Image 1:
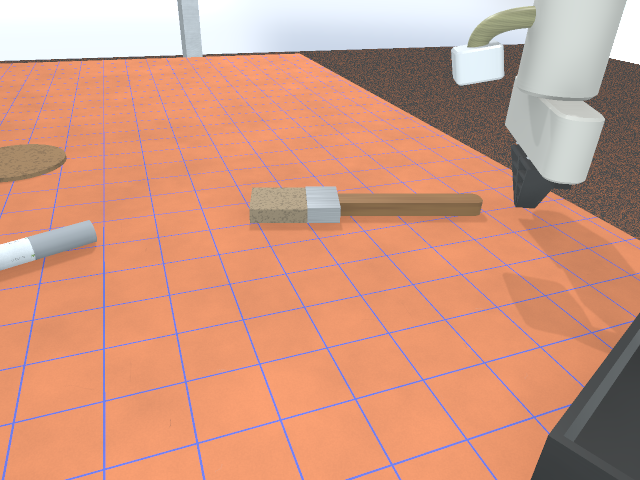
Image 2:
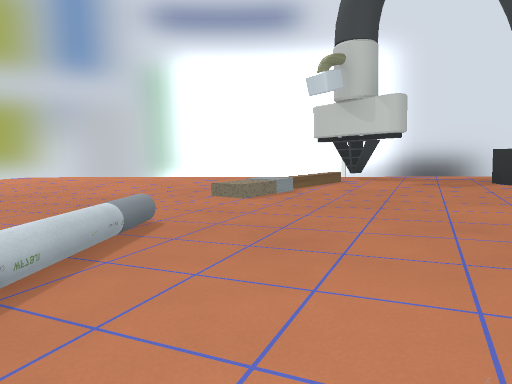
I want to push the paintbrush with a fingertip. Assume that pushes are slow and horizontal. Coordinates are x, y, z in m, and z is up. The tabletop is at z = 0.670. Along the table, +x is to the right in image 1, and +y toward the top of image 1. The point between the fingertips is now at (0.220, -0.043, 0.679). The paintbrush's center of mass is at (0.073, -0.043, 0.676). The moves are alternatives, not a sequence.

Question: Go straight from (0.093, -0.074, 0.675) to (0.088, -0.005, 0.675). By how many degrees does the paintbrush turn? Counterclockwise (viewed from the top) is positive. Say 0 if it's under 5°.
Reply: 35

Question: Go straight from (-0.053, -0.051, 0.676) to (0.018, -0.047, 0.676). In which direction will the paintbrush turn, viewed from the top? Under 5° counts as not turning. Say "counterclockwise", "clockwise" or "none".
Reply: none

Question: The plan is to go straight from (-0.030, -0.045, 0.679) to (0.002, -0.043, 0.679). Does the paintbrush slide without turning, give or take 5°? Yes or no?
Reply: Yes

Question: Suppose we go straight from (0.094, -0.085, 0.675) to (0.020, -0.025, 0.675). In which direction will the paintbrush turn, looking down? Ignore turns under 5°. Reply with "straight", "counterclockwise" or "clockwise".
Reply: clockwise

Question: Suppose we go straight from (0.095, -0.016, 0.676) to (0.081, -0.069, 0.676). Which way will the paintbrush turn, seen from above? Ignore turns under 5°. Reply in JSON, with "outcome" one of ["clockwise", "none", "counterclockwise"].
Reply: {"outcome": "clockwise"}

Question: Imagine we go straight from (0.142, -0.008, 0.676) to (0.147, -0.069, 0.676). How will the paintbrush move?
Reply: It slides, and turns clockwise by about 25° (seen from above).

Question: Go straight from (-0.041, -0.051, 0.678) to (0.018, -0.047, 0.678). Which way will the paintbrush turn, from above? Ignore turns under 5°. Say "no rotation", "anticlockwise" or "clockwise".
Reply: no rotation

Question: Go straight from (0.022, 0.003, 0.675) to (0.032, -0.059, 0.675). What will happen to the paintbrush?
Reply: It slides, and turns counterclockwise by about 20° (seen from above).

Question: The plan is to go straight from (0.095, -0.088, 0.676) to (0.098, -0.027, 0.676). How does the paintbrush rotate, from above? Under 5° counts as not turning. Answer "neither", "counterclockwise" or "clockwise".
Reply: counterclockwise
